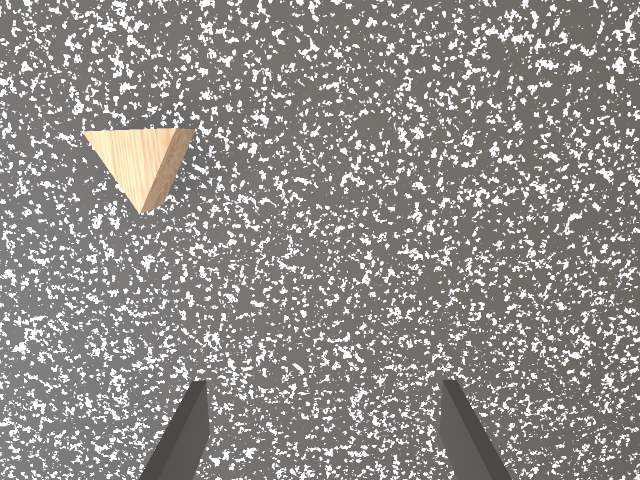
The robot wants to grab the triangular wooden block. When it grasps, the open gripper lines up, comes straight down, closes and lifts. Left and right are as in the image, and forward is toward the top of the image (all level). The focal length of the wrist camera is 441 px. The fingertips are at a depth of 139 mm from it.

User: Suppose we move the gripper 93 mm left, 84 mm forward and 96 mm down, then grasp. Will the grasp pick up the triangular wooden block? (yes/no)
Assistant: yes

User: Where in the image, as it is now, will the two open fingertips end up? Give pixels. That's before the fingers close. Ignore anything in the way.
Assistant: (58, 136) and (208, 135)

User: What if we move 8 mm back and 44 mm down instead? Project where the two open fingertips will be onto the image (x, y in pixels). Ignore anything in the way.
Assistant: (236, 360) and (411, 360)

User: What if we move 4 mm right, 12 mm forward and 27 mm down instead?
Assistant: (236, 333) and (433, 332)
